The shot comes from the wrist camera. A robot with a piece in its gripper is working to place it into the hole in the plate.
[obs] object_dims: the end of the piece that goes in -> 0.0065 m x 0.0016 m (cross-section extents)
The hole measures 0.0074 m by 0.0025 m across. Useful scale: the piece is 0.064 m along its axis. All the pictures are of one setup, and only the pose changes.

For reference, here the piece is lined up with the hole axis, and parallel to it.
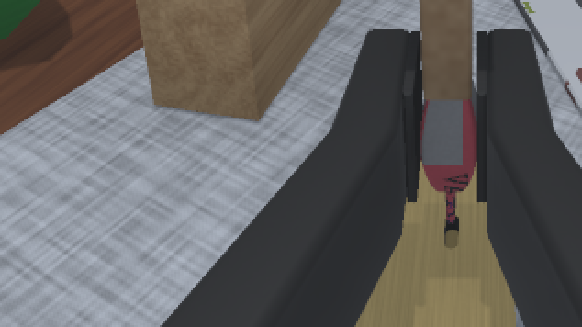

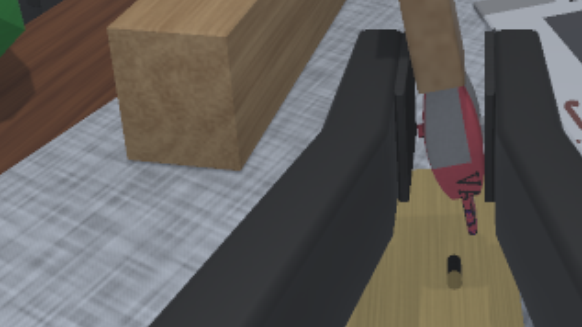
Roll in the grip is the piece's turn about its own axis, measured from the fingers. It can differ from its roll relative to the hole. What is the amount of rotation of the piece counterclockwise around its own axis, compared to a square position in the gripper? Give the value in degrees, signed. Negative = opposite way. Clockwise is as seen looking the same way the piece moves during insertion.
3
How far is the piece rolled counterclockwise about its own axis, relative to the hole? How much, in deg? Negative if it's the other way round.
-1
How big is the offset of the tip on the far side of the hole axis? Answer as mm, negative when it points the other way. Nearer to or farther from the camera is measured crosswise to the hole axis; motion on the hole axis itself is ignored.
1.2
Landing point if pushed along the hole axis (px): [473, 265]

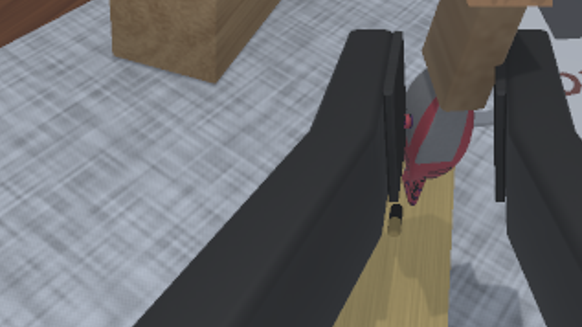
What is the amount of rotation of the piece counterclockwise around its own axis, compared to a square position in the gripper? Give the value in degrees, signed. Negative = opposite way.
19
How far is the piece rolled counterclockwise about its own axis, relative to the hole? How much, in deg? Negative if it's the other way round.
20
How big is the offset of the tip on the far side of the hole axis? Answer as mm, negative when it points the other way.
-2.5
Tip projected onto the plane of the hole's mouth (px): [403, 232]

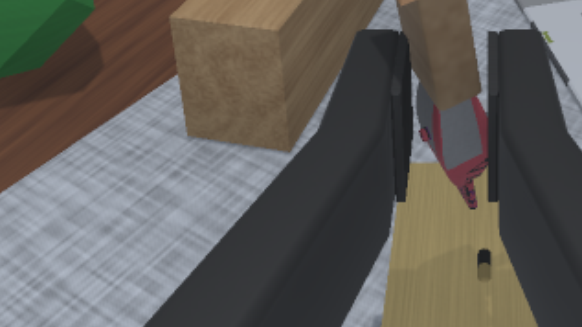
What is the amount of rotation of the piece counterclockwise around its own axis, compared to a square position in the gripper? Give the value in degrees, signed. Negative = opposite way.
27
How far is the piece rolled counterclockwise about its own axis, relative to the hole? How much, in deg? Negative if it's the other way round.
27
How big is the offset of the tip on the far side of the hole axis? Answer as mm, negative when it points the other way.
0.7
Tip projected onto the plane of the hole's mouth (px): [467, 261]

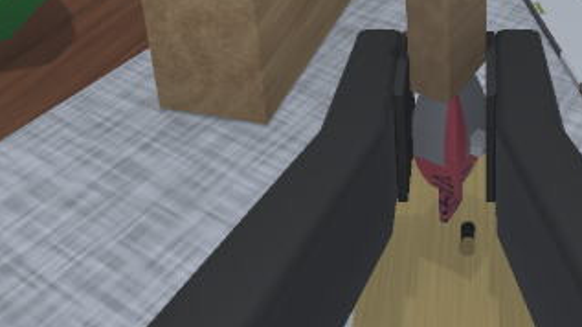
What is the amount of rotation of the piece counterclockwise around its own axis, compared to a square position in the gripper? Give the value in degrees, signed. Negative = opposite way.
-28
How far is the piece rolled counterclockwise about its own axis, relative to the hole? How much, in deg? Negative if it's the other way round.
-28
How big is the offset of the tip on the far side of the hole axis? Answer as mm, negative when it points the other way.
3.4
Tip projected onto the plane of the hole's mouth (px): [451, 223]
